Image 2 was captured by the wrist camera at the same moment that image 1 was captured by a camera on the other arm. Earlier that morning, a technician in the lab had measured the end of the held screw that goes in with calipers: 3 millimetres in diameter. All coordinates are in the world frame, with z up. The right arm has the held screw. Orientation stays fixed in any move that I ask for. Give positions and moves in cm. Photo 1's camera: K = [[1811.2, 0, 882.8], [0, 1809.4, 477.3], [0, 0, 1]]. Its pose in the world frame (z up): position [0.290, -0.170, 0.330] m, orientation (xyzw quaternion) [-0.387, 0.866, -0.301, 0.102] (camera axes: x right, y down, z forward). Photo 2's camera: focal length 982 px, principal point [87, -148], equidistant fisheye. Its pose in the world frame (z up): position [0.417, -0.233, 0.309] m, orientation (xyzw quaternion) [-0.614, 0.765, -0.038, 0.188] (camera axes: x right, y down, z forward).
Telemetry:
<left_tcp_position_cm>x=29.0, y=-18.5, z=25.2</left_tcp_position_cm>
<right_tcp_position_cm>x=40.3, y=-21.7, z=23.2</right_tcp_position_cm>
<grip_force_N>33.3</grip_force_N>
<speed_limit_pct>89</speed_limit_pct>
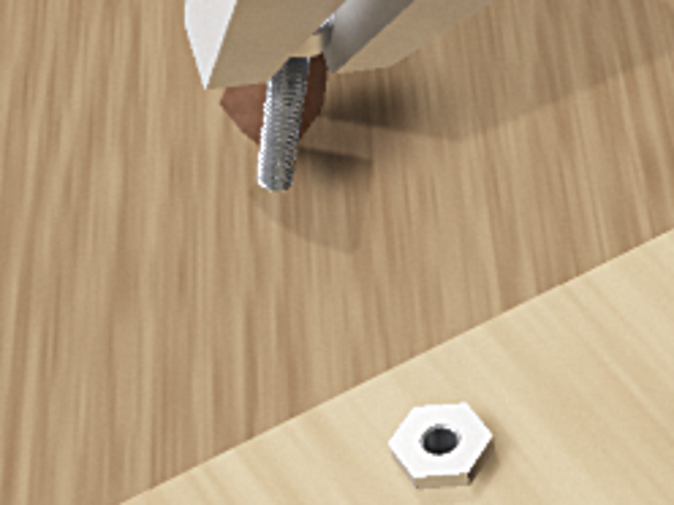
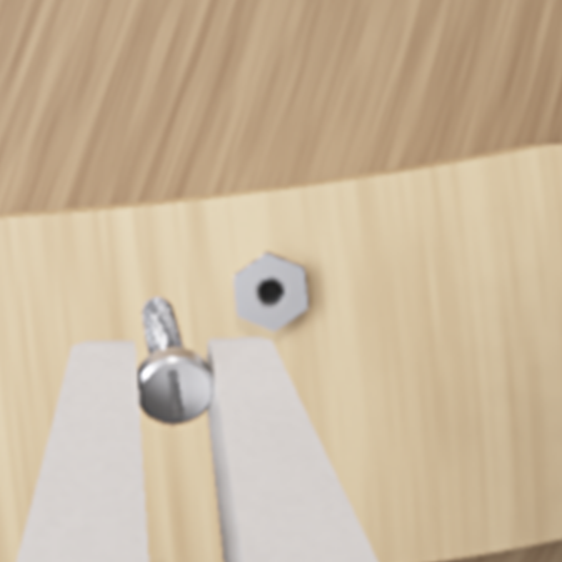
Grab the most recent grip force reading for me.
33.3 N

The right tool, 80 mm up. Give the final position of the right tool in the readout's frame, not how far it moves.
x=40.3, y=-21.7, z=31.2

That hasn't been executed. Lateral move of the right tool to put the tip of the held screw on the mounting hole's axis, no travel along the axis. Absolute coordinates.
x=39.8, y=-22.4, z=23.2
